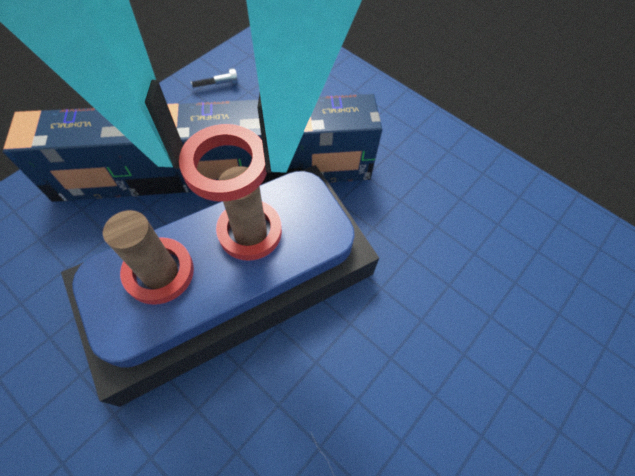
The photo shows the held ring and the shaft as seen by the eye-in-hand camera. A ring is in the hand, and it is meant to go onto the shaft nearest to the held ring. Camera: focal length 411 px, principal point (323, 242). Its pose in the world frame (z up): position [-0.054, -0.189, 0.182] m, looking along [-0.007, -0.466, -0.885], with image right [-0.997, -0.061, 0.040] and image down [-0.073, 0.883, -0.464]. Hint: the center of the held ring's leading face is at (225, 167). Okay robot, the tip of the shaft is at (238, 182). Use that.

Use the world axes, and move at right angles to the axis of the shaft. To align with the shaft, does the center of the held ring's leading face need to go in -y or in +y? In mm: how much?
-y, 2.7 mm
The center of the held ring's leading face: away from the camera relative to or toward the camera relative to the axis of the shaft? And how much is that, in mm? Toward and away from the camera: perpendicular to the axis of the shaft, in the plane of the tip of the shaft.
Toward, 1.9 mm
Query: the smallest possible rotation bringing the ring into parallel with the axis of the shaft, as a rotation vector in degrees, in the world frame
[0, 0, 0]
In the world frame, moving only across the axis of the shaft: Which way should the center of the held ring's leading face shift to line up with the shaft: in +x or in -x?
-x
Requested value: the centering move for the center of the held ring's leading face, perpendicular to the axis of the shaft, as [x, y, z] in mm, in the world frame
[-1.9, -2.7, 0.0]
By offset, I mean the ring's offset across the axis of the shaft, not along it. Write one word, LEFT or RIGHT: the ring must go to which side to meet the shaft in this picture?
RIGHT
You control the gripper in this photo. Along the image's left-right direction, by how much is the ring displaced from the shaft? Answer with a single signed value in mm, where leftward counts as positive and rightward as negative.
+2.7 mm
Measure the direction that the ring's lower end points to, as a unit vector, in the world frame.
[0.00, 0.00, -1.00]
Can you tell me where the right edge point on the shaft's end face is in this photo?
(258, 178)
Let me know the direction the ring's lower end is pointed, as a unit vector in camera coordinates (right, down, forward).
[-0.04, 0.46, 0.88]
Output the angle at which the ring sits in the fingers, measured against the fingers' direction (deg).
0 degrees
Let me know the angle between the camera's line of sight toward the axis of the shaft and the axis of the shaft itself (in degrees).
37 degrees
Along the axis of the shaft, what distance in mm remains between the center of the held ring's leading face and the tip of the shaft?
11.9 mm
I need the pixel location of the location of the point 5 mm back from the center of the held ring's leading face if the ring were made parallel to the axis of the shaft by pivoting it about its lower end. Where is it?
(223, 156)
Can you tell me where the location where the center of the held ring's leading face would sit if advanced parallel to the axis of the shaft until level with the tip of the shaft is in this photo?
(231, 188)
